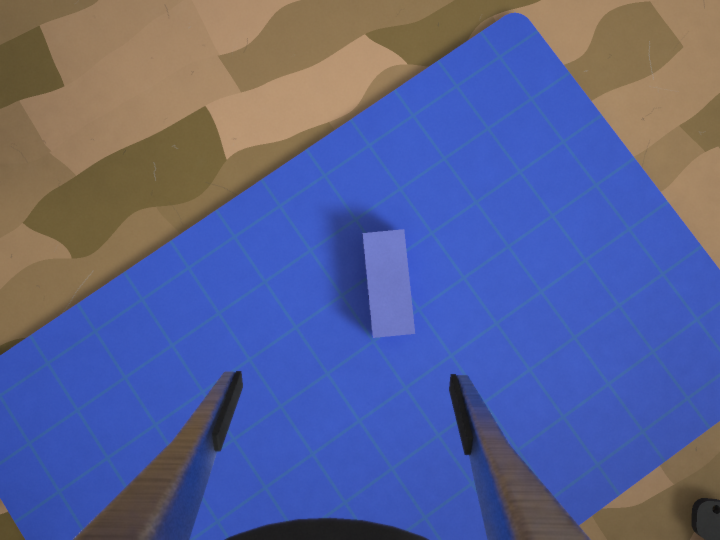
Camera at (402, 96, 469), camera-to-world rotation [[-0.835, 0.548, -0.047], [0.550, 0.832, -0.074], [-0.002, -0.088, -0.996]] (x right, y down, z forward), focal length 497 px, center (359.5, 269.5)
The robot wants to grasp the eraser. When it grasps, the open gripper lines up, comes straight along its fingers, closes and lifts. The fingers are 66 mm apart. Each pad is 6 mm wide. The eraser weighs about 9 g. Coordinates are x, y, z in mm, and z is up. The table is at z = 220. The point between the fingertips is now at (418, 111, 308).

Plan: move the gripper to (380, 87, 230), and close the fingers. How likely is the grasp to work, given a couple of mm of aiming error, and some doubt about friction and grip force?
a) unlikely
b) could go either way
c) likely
b
